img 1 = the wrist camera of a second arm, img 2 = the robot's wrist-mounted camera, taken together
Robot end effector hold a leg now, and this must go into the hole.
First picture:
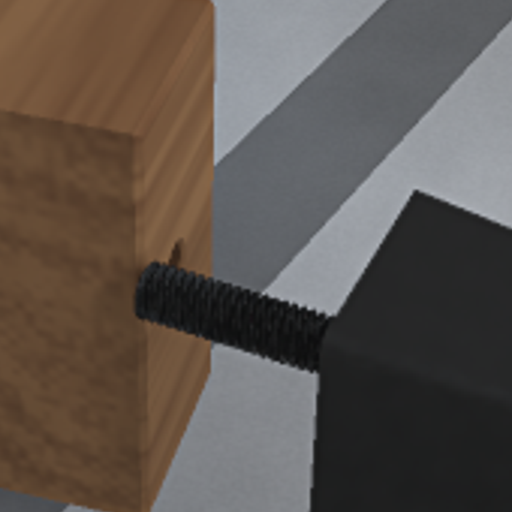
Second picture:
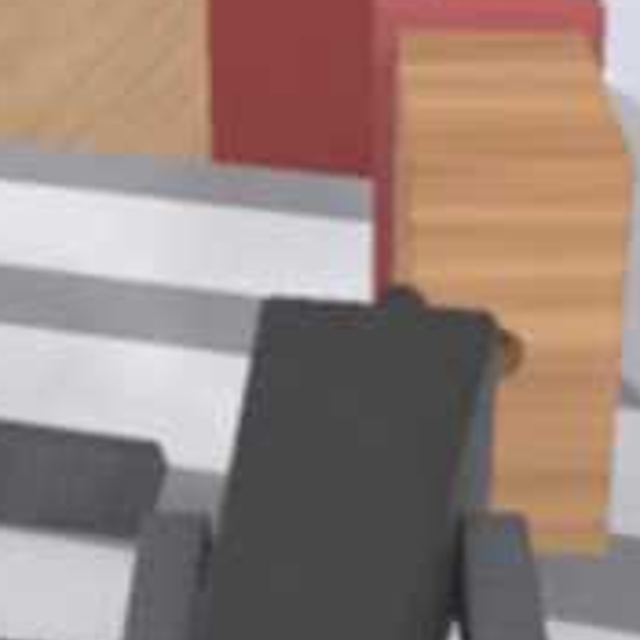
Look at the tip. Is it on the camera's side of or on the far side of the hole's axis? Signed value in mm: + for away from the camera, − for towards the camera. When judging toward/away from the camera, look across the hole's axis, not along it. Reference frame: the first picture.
-12
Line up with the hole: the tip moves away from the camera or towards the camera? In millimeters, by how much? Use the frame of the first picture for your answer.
away, 12 mm
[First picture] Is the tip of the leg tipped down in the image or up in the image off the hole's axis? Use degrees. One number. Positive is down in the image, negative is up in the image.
-5
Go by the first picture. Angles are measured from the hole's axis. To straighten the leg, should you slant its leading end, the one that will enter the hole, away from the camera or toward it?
toward
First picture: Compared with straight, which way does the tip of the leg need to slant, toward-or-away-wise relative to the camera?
Toward the camera
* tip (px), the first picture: [146, 289]
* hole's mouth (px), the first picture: [174, 274]
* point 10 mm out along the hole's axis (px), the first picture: [268, 293]
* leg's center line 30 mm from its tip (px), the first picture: [443, 382]
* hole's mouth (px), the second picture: [494, 356]
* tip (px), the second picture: [401, 305]
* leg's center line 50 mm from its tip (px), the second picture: [336, 570]
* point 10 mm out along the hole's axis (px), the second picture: [501, 402]
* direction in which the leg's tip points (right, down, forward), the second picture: [0.15, -0.38, 0.91]
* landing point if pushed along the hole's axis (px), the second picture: [401, 303]
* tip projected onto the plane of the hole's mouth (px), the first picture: [140, 288]
